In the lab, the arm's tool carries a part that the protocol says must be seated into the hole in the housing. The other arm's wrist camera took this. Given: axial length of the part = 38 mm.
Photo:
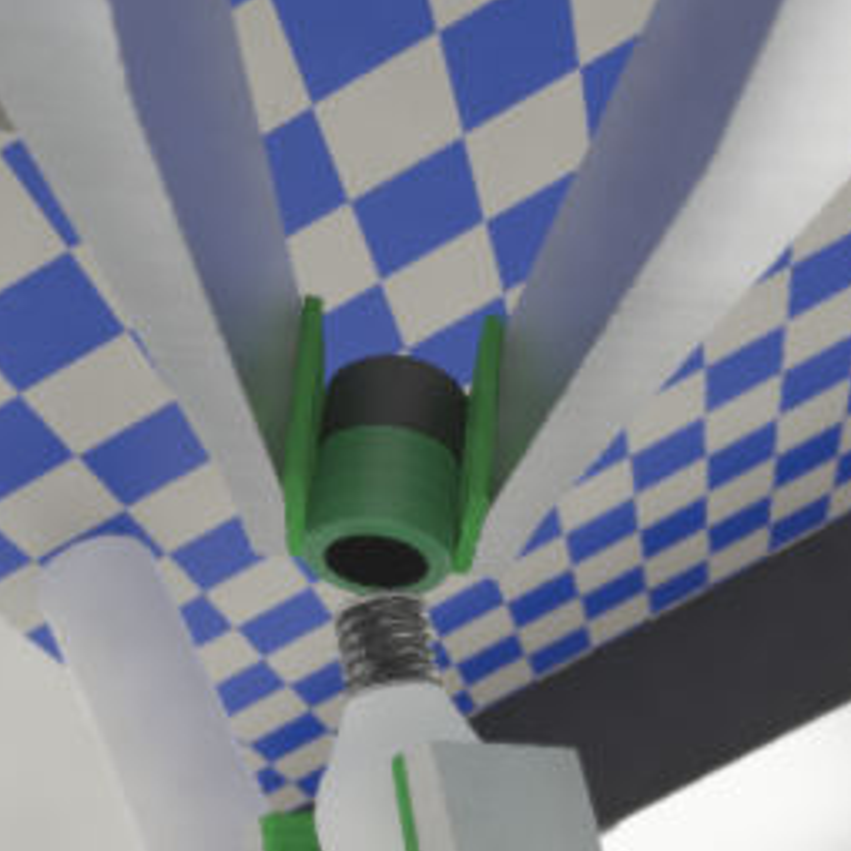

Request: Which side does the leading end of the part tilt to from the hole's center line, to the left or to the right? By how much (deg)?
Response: left, 16 deg
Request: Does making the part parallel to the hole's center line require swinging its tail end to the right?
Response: no
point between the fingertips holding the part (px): (401, 788)
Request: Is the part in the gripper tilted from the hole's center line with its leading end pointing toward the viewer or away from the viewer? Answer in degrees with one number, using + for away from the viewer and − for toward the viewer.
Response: -6
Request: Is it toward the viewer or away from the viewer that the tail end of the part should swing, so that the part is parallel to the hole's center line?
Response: toward
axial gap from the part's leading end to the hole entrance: 3.7 mm
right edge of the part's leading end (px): (425, 601)
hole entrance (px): (375, 562)
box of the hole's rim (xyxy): [323, 534, 428, 589]
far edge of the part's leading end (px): (375, 623)
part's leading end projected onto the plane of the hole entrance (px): (382, 580)
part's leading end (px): (379, 607)
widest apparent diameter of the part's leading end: 94 px
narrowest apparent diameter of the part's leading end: 33 px
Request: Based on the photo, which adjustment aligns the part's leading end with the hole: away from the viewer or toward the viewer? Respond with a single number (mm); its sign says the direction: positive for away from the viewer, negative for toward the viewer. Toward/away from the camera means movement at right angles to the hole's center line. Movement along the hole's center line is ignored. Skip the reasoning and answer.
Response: -4.2
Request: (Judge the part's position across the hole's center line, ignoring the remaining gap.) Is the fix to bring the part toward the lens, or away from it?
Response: Toward the lens, 4.2 mm.
